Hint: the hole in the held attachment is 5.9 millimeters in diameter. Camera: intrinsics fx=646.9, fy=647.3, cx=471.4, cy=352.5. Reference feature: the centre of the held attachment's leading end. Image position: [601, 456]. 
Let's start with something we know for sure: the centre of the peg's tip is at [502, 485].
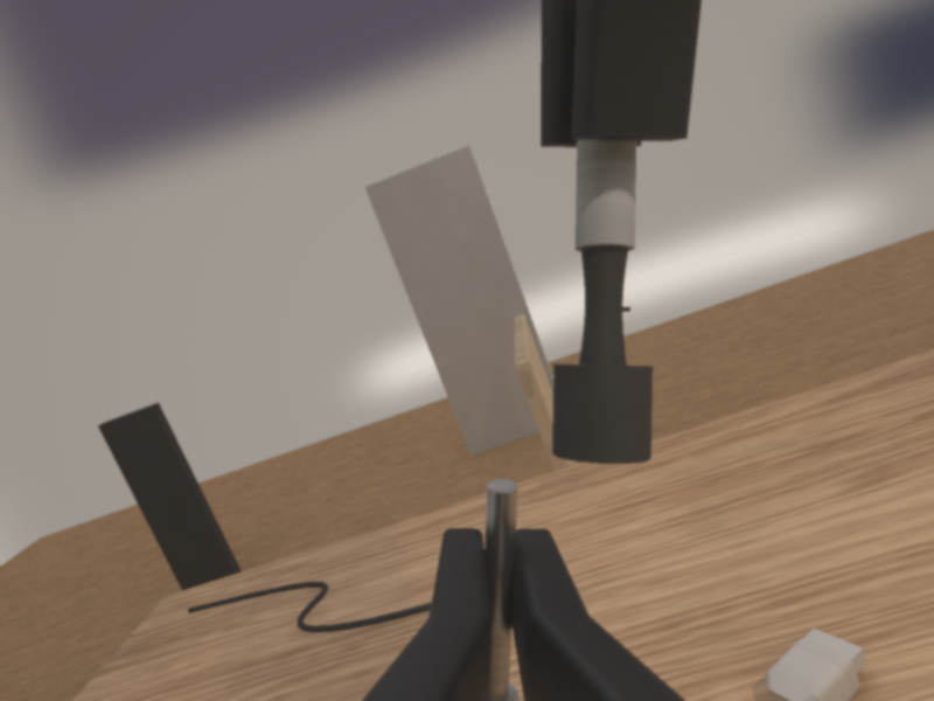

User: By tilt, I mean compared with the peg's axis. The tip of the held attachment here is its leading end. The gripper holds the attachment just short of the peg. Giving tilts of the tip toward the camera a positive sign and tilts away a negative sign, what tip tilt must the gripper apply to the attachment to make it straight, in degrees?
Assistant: -14°

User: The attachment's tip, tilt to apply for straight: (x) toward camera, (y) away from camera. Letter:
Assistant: y

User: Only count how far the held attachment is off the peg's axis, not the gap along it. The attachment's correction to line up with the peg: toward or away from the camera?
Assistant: Toward

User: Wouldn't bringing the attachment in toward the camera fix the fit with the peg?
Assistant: Yes

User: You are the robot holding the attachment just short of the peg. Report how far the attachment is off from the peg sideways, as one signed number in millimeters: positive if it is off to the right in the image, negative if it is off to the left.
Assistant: +17 mm

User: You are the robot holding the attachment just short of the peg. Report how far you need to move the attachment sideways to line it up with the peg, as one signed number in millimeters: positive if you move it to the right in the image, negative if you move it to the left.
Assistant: -17 mm

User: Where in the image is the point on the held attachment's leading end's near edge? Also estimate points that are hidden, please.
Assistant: [603, 464]

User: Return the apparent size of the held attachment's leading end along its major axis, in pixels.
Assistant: 99 px

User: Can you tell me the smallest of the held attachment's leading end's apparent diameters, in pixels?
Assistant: 14 px

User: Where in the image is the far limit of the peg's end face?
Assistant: [503, 479]

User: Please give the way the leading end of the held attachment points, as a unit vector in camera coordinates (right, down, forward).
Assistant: [-0.02, 1.00, -0.01]

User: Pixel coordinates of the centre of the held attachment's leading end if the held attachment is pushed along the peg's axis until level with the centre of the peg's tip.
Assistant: [599, 481]

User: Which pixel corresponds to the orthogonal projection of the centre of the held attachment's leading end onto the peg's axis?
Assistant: [503, 460]
